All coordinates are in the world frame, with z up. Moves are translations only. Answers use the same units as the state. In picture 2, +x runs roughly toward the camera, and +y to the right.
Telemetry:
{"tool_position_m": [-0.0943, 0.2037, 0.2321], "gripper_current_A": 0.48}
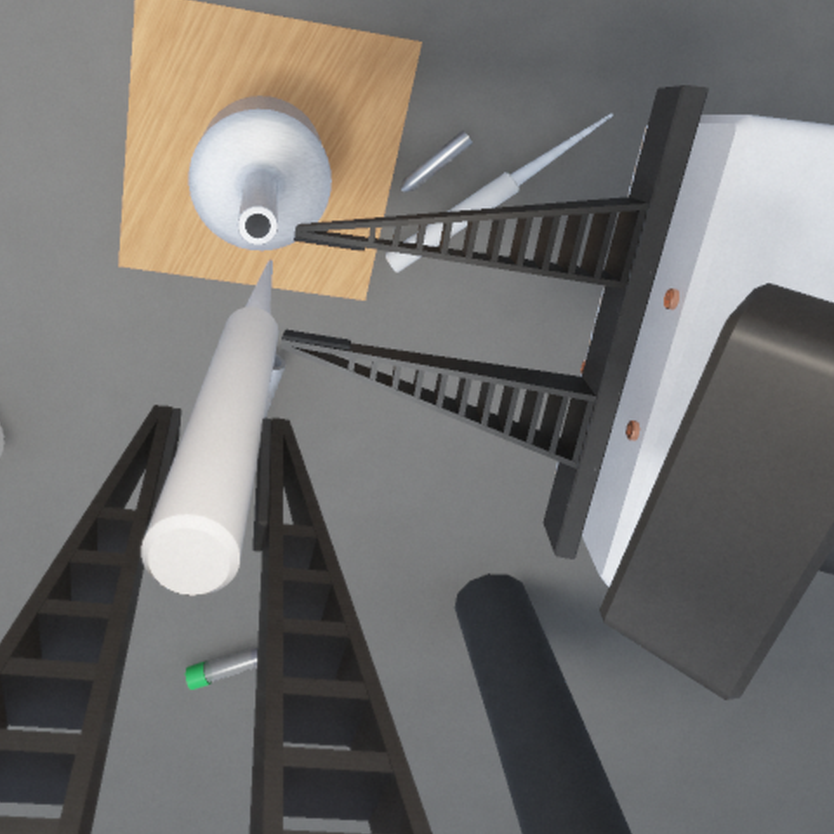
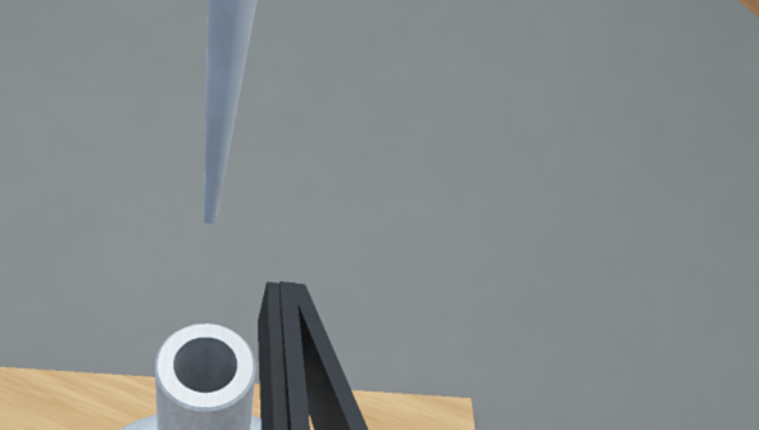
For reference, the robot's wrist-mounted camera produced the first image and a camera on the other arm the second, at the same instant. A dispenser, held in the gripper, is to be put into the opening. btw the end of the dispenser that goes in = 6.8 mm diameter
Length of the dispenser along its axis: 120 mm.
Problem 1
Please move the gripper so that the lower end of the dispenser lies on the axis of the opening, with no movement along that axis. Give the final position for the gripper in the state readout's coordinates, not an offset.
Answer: [-0.0984, 0.2039, 0.2321]
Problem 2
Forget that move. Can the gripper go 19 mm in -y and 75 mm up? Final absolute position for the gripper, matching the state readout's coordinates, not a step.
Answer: [-0.0943, 0.1847, 0.3071]
